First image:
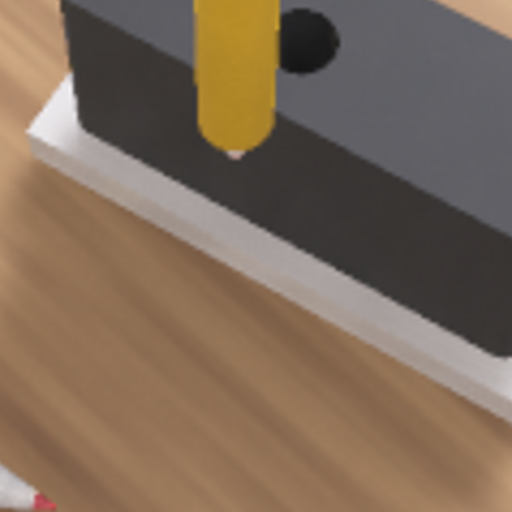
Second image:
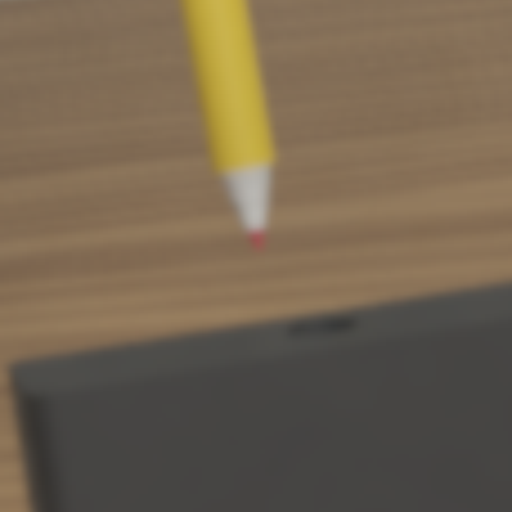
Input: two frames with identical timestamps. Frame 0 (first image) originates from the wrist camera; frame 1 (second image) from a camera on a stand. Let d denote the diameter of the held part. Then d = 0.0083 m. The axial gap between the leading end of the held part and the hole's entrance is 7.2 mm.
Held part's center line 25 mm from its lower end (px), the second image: [223, 57]
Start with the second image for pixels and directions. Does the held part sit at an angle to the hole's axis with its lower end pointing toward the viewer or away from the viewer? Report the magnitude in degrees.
Toward, 3 deg
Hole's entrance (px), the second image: [322, 326]
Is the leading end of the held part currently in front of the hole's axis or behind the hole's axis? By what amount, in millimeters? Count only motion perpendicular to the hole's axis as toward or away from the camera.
Behind, 19.7 mm
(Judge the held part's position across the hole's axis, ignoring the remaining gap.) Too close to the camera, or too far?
Too far.
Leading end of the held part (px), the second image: [258, 248]
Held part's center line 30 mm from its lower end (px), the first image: [236, 36]
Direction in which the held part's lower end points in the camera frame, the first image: [0.04, 0.31, 0.95]
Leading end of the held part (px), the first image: [235, 156]
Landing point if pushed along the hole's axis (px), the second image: [266, 303]
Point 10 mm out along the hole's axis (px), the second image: [311, 248]
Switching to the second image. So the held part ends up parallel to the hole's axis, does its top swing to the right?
Yes
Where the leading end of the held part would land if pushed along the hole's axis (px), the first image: [235, 184]
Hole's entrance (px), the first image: [301, 41]
